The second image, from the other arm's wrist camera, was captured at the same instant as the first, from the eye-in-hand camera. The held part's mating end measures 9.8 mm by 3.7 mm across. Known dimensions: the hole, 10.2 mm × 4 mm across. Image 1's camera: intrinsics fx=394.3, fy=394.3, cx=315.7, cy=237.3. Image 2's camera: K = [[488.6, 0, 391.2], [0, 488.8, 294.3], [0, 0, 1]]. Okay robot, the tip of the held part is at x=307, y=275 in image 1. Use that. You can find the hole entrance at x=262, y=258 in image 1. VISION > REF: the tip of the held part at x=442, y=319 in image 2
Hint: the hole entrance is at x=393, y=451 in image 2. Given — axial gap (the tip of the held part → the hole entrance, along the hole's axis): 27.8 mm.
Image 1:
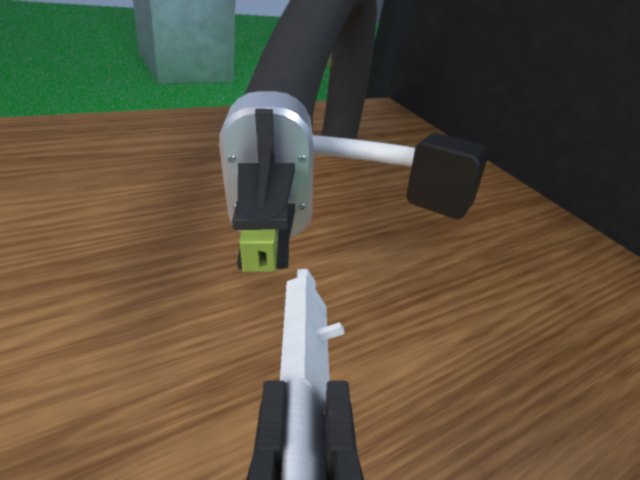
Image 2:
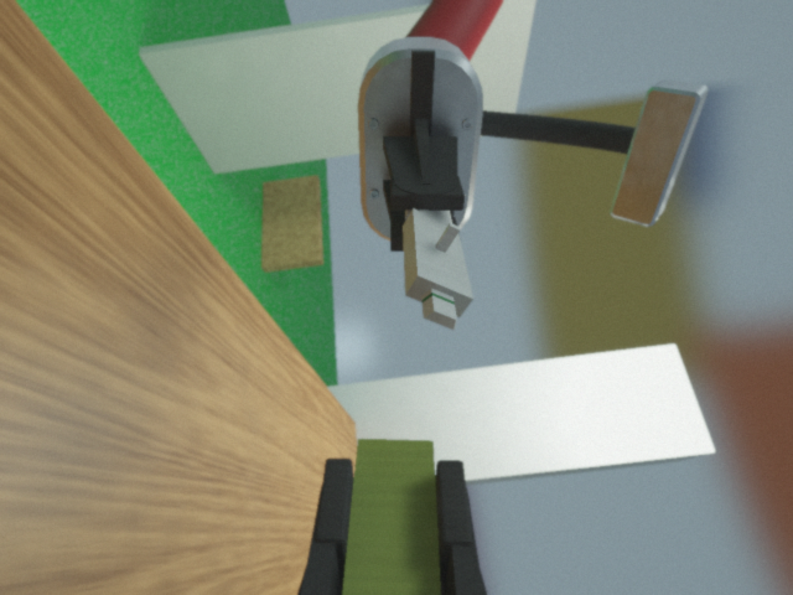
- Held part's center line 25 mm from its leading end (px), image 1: x=306, y=323
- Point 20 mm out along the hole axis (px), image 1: x=259, y=287
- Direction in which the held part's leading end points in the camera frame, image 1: [-0.01, -0.59, 0.81]
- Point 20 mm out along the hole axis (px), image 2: x=395, y=391
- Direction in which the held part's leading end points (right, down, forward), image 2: [0.00, 0.58, -0.81]
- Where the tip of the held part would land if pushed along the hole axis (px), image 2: x=448, y=399
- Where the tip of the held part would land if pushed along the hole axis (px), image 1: x=305, y=236
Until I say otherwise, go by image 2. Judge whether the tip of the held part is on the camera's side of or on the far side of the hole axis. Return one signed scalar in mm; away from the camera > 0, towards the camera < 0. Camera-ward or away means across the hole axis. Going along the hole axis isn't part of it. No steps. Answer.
-19.8
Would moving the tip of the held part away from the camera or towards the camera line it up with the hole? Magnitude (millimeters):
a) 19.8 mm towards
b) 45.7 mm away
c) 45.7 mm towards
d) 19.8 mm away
d
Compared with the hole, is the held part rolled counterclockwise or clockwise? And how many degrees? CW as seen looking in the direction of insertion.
26 deg counterclockwise
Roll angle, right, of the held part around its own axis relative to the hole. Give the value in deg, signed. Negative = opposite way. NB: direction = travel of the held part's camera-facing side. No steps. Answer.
26
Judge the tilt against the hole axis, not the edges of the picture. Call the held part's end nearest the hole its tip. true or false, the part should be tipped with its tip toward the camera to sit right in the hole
false
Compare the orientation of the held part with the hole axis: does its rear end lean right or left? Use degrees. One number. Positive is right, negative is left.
-2
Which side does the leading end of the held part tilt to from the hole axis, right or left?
Right
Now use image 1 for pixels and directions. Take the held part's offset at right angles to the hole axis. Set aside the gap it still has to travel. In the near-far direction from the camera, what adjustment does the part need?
Move it farther from the camera.
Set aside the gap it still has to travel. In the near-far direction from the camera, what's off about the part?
It's too near the camera.
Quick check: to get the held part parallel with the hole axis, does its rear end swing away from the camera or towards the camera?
Towards
